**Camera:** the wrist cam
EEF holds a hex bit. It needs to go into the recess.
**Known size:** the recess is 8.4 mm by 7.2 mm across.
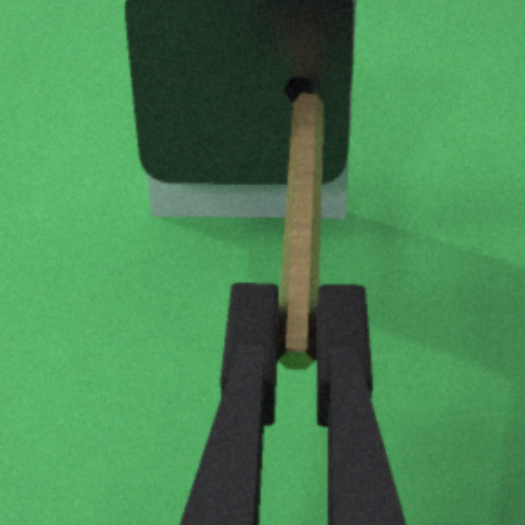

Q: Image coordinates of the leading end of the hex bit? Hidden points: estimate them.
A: (308, 103)
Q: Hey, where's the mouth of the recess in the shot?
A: (298, 89)
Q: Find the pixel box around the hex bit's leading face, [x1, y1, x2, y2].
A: [296, 94, 320, 112]
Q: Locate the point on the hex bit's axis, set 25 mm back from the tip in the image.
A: (305, 166)
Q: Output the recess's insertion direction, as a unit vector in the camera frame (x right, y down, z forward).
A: [0.03, -0.63, 0.77]
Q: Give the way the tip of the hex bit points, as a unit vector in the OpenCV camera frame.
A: [0.05, -0.75, 0.66]
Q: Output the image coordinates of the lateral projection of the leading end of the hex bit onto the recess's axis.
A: (298, 99)
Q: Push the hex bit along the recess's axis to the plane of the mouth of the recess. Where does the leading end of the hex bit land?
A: (308, 93)
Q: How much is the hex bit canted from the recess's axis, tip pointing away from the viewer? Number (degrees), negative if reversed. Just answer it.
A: -9
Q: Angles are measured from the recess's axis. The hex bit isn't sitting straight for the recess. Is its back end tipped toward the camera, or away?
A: Away
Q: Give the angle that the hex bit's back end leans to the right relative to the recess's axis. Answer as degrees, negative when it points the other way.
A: -1
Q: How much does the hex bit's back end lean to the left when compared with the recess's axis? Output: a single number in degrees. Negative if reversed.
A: 1
